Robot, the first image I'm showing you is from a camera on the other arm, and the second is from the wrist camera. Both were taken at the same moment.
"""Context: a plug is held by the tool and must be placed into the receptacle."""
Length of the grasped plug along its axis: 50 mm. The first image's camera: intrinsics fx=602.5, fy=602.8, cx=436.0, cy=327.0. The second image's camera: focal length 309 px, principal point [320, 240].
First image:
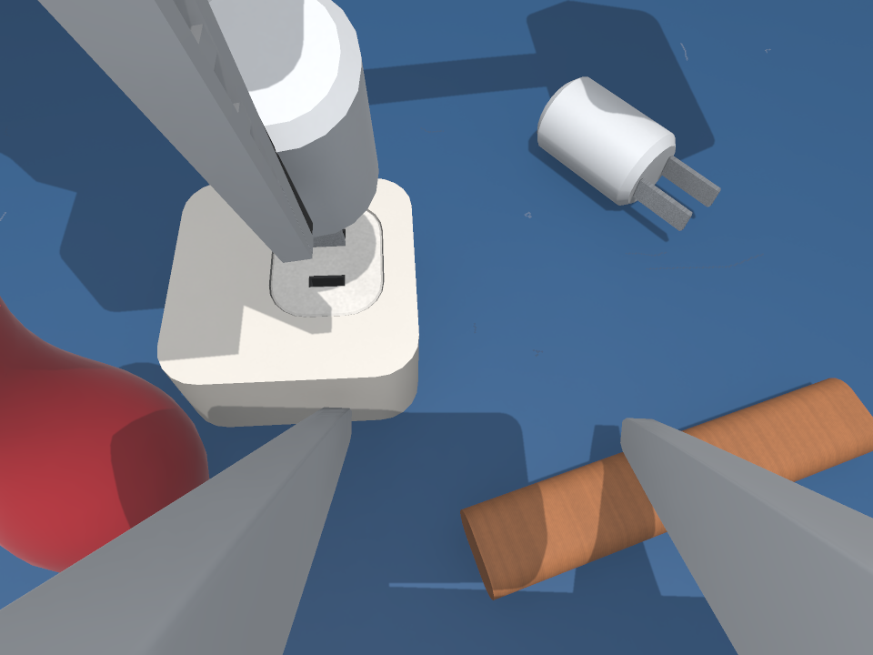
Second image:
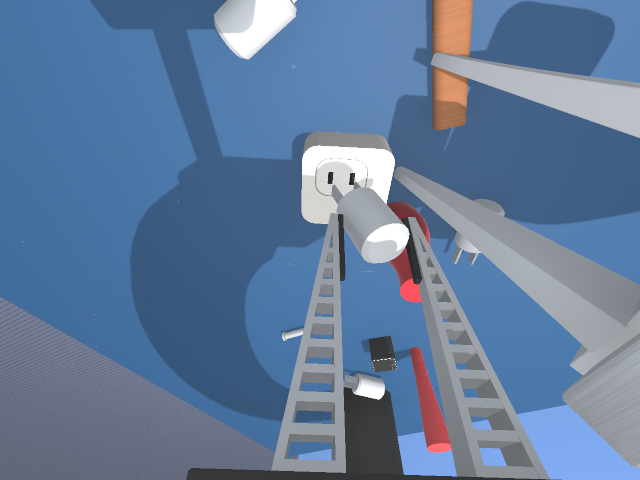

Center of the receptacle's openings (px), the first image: [327, 257]
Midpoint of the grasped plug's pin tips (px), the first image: [328, 212]
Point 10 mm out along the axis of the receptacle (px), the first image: [321, 227]
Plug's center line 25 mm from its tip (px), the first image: [304, 154]
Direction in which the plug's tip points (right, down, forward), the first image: [-0.03, 0.18, 0.98]
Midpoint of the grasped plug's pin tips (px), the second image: [343, 188]
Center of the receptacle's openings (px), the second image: [341, 178]
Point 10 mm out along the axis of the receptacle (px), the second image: [341, 186]
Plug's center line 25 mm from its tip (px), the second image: [363, 214]
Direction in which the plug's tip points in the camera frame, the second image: [-0.32, -0.62, 0.71]
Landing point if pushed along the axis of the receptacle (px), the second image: [342, 175]
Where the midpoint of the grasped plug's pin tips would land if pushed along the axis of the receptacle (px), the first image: [337, 259]

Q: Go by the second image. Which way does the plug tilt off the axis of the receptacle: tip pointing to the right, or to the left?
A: Left

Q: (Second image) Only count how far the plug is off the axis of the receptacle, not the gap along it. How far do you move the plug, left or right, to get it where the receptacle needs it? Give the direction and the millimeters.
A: 1.0 mm left

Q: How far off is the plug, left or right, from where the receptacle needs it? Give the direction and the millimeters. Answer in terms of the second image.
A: 1.0 mm right

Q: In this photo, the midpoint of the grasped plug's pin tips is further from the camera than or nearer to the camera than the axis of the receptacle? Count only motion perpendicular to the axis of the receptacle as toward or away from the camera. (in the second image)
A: Nearer

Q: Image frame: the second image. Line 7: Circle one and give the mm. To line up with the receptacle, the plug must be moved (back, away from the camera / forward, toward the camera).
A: Back, away from the camera, 1.9 mm

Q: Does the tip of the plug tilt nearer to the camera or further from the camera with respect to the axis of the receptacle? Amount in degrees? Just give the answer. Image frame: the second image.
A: 5 degrees nearer

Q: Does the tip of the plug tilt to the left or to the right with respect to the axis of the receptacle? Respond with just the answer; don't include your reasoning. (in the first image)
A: Right

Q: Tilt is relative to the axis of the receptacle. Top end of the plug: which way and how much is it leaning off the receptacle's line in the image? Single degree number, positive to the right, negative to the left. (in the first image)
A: -5°
